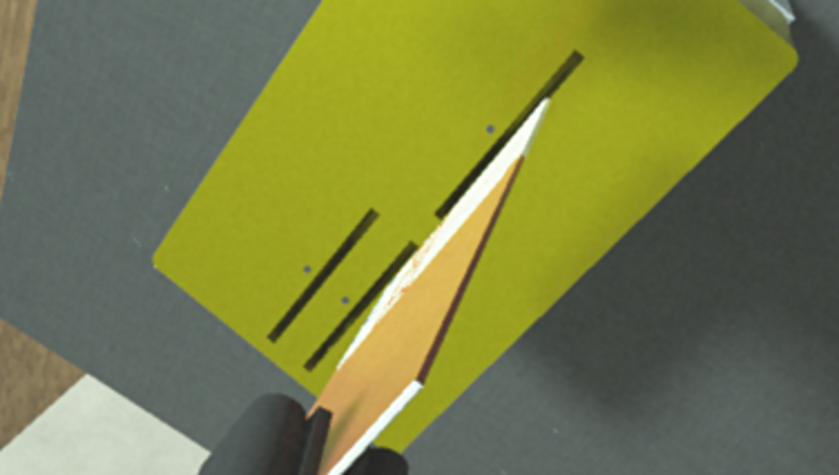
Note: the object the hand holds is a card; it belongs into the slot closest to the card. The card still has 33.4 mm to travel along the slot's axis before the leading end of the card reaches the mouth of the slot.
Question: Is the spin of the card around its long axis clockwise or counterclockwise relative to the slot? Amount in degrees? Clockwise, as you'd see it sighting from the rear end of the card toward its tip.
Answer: 1 deg counterclockwise
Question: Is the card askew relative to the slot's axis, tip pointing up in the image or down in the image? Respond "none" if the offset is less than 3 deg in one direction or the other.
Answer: none
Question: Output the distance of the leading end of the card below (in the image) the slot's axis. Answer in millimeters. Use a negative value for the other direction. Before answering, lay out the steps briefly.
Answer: Tip at (465, 198), slot at (504, 140)
Gap along the axis ≈ 33.4 mm
Pushed straight in, it lands at (506, 139)
Its miss has a component of 1.6 px up in the image
Scale that way ≈ 3.99 px/mm
Offset = 1.6 / 3.99 = 0.4 mm
So: -0.4
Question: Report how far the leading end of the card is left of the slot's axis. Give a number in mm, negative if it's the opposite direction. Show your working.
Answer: Tip at (465, 198), slot at (504, 140)
Gap along the axis ≈ 33.4 mm
Pushed straight in, it lands at (506, 139)
Its miss has a component of 1.3 px right
Scale that way ≈ 4.17 px/mm
Offset = 1.3 / 4.17 = 0.3 mm
So: -0.3
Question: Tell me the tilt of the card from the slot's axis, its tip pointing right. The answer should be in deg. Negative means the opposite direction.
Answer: -3
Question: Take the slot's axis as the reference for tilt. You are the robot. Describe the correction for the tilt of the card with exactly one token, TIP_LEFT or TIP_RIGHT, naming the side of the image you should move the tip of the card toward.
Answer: TIP_RIGHT
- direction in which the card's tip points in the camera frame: [0.18, -0.32, 0.93]
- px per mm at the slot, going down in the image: 4.0
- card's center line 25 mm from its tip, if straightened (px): (422, 260)
